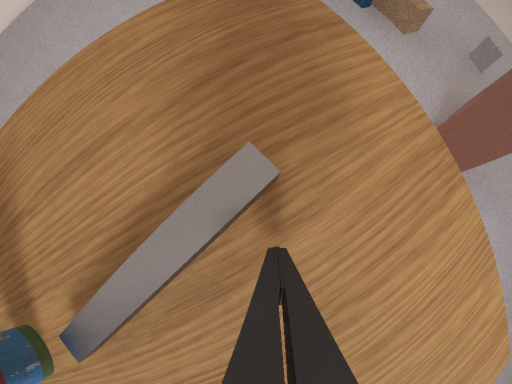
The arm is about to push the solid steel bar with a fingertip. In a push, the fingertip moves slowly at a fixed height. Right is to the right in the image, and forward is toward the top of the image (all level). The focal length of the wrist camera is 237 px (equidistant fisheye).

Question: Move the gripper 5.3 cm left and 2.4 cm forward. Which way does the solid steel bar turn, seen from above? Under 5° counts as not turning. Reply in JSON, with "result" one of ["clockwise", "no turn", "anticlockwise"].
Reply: {"result": "anticlockwise"}
